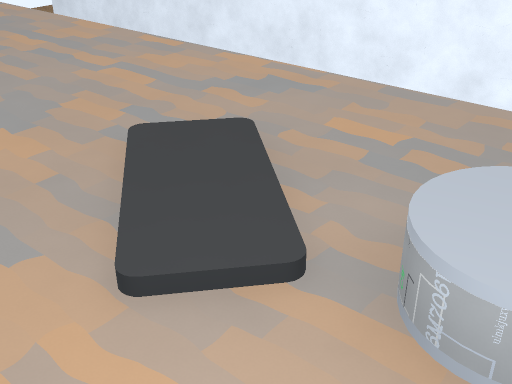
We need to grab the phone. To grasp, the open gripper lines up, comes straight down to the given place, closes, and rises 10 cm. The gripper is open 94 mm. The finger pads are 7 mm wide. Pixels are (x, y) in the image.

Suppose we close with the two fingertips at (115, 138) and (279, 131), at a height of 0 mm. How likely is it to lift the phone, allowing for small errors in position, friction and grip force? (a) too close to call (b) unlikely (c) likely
a
